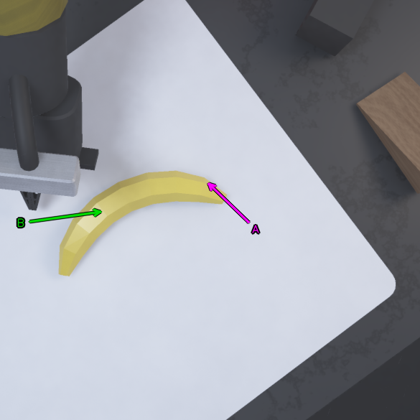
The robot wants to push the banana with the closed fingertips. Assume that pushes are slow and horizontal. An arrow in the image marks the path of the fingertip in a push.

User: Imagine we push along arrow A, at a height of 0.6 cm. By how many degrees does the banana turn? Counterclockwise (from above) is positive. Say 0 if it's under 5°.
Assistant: 11
